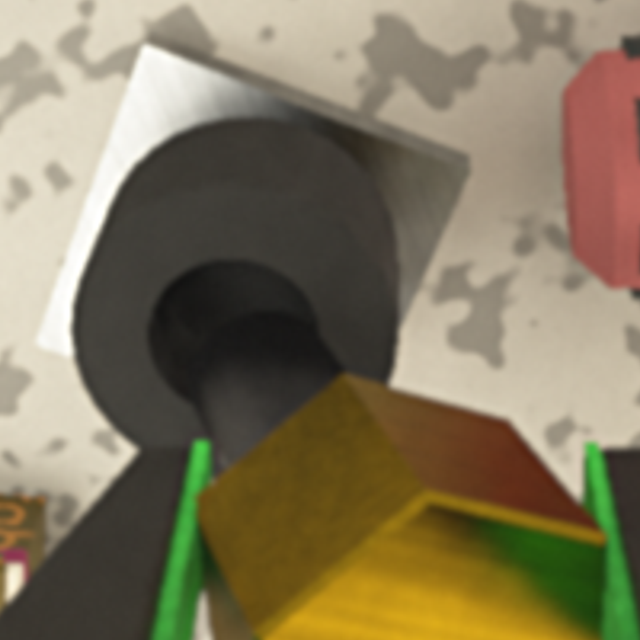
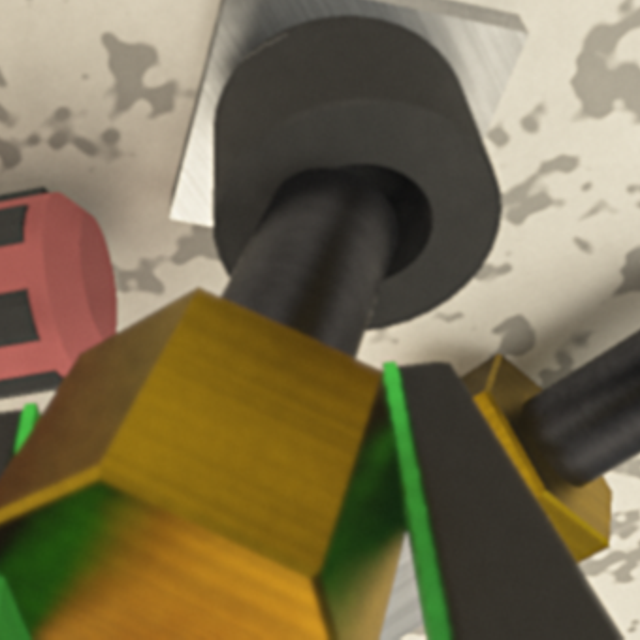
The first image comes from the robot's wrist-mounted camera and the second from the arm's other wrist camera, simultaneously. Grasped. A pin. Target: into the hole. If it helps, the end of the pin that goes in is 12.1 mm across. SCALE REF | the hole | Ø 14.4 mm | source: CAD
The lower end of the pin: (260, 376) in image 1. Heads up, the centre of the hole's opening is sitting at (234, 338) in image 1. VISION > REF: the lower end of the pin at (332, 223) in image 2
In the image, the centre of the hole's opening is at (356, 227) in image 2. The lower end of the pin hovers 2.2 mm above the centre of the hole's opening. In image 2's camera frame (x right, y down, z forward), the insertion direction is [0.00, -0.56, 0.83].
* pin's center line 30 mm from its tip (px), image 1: (379, 568)
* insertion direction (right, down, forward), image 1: [0.00, -0.39, 0.92]
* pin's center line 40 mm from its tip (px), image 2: (174, 587)
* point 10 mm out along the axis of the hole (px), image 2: (369, 295)
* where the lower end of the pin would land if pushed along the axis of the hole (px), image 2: (330, 209)
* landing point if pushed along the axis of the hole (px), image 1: (262, 365)
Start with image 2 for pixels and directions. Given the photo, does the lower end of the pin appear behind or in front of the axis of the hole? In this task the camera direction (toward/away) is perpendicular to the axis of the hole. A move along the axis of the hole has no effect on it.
in front
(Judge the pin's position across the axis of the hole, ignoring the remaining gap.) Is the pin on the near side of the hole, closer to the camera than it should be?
Yes
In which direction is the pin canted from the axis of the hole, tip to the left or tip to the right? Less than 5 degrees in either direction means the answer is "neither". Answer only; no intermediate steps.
right
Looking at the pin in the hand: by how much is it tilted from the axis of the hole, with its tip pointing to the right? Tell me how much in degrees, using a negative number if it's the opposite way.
19
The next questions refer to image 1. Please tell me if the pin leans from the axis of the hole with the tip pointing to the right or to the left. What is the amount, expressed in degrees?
left, 19 degrees
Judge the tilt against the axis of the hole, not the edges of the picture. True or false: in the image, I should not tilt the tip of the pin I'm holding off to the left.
True
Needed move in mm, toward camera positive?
2 mm
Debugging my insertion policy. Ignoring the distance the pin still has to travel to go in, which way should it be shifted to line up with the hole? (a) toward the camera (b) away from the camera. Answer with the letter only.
a
